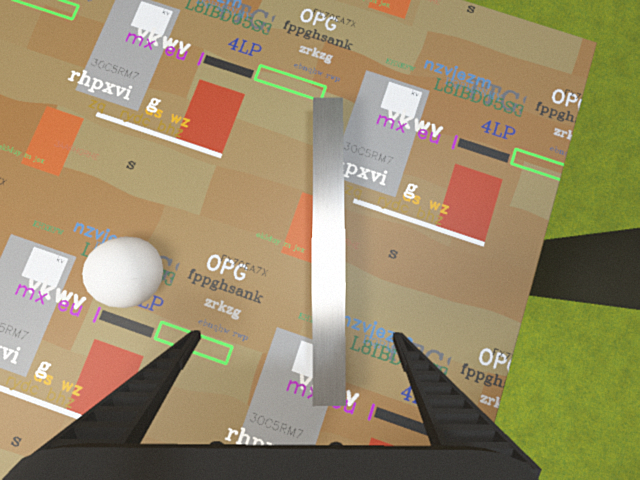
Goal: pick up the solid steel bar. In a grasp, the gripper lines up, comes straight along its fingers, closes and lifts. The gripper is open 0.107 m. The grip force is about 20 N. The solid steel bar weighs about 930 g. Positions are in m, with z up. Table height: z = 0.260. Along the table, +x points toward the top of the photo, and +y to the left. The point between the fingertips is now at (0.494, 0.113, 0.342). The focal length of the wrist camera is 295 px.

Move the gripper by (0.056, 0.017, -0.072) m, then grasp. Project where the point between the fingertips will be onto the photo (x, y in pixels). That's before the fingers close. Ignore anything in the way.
(283, 244)

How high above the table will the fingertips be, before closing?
0.009 m

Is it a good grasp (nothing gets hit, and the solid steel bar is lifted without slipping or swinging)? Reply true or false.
true

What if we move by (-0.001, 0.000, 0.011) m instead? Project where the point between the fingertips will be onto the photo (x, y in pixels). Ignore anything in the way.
(295, 341)

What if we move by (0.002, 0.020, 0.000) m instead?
(261, 331)

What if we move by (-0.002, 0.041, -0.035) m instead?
(239, 326)

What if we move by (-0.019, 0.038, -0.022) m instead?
(238, 357)

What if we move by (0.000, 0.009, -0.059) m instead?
(290, 317)

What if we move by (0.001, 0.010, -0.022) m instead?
(284, 325)

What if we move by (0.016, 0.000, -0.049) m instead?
(301, 297)
